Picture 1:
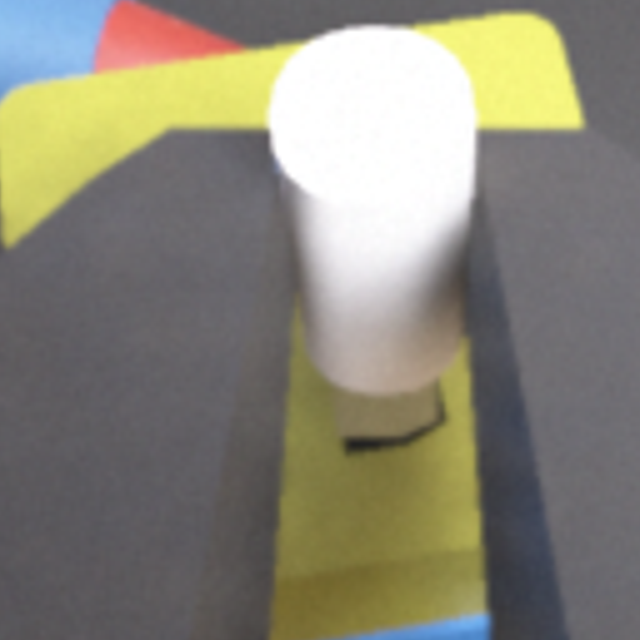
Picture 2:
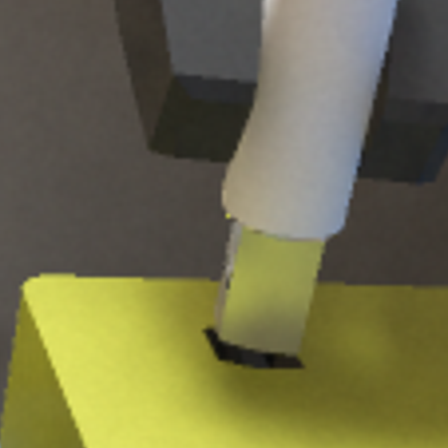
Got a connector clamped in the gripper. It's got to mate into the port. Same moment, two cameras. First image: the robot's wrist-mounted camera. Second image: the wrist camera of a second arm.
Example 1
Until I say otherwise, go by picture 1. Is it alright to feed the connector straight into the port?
Not yet. Turn the connector 10 degrees anticlockwise, as seen from its top. Then slide it straight in.

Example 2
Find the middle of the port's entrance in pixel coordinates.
(388, 393)

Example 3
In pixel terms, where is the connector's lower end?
(387, 388)

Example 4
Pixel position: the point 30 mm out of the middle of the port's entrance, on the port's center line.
(390, 199)

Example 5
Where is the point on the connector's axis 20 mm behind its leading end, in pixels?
(380, 268)

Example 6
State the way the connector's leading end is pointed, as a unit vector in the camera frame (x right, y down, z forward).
[0.03, 0.47, 0.88]

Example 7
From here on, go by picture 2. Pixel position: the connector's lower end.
(254, 332)

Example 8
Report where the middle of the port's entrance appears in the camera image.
(251, 345)

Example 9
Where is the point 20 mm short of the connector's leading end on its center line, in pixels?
(300, 133)

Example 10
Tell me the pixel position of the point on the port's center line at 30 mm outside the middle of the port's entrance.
(312, 41)

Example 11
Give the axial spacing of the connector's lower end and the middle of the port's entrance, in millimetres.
1.3

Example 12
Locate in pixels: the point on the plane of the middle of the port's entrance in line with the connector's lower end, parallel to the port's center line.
(251, 345)

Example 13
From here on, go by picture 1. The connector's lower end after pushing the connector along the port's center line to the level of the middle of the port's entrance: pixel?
(387, 395)
